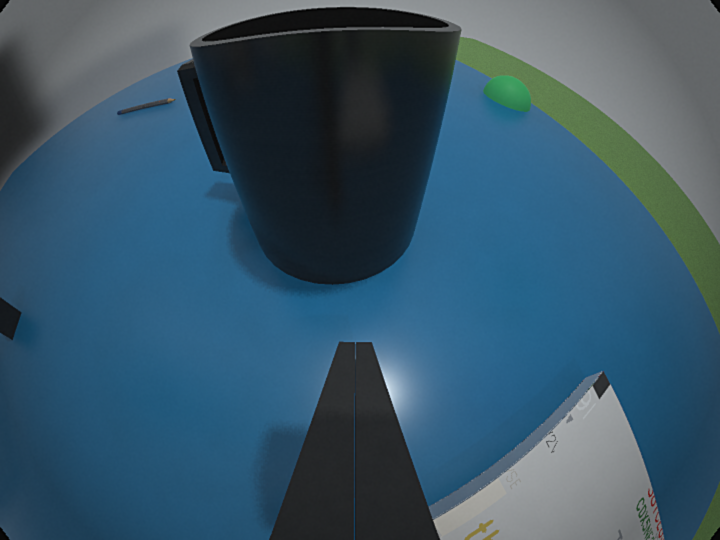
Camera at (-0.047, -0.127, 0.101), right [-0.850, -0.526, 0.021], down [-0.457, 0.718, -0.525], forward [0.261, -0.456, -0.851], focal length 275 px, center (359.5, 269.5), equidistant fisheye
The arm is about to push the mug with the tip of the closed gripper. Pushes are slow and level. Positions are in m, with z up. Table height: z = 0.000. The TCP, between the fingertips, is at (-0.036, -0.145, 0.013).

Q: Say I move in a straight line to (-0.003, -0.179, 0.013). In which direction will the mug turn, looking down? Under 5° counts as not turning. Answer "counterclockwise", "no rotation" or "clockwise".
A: no rotation
